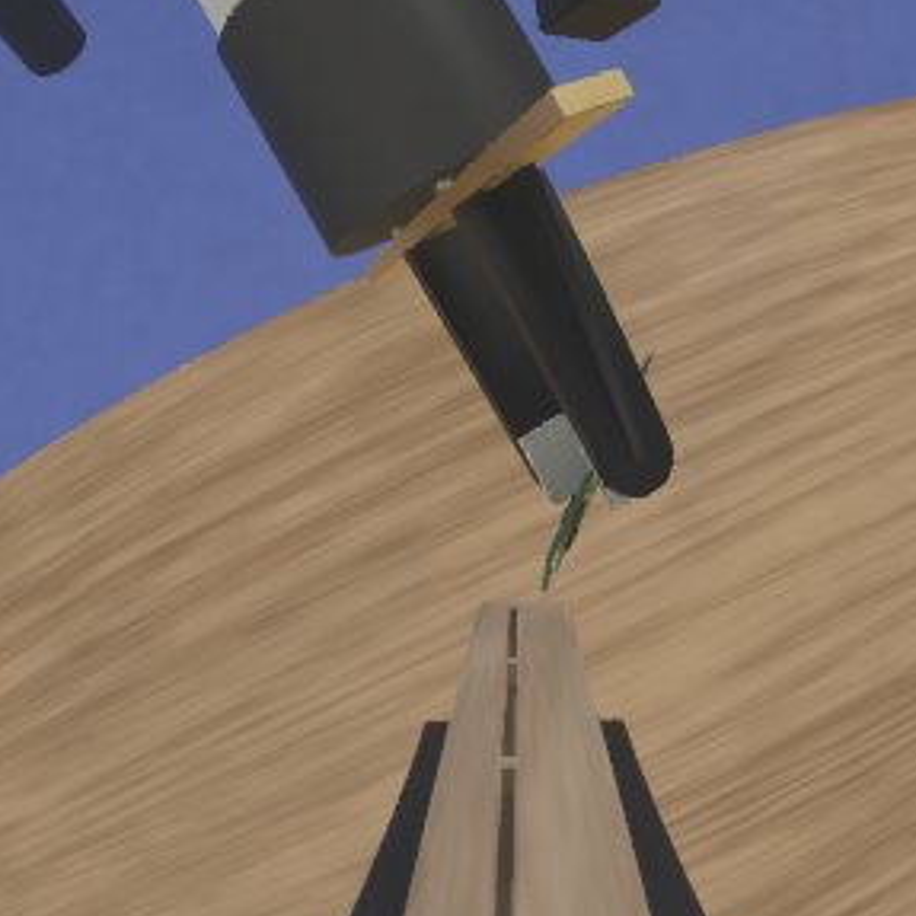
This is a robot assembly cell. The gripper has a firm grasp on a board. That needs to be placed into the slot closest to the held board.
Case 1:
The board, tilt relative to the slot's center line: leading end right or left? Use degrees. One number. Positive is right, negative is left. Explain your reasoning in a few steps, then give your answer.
Leading end at (546, 576)
20 mm back along its center line: (580, 505)
If it were straight, that would be at (545, 495)
The difference has a component of 36.0 px right
At about 4.04 px/mm, that's 36.0 / 4.04 = 8.9 mm
Its tail end leans asin(8.9 / 20) = 26° that way, so its leading end points left
Answer: -26
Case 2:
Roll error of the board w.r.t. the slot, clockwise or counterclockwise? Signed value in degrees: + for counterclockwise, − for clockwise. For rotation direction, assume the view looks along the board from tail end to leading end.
-5
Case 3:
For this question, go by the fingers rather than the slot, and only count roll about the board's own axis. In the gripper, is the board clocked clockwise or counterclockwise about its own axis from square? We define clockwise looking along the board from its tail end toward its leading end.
Clockwise
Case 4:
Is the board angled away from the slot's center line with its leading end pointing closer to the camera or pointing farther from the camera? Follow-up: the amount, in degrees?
20 deg closer
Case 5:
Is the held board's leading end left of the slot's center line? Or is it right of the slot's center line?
Right
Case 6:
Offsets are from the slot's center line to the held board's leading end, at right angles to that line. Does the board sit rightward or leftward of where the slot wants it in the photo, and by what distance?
Rightward, 8.4 mm
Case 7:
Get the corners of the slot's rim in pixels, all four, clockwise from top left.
(510, 605), (517, 605), (516, 656), (507, 656)
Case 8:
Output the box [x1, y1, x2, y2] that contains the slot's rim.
[507, 605, 517, 656]
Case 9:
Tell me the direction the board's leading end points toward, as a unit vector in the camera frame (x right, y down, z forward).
[-0.44, 0.89, -0.10]
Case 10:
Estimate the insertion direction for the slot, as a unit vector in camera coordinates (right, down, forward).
[0.01, 0.97, 0.23]
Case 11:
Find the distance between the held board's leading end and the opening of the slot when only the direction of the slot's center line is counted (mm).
15.2
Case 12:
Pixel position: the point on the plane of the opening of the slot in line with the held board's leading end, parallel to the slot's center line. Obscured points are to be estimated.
(546, 635)
